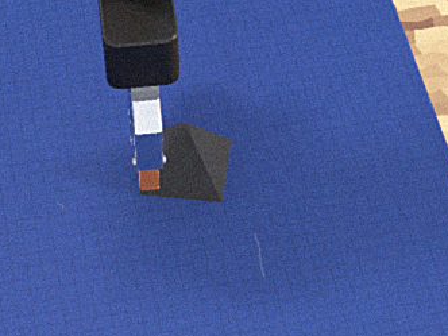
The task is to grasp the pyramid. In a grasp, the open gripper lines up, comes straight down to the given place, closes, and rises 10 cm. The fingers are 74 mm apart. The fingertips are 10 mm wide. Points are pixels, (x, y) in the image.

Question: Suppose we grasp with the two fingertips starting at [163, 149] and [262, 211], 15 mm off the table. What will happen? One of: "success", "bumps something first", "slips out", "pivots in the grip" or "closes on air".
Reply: bumps something first
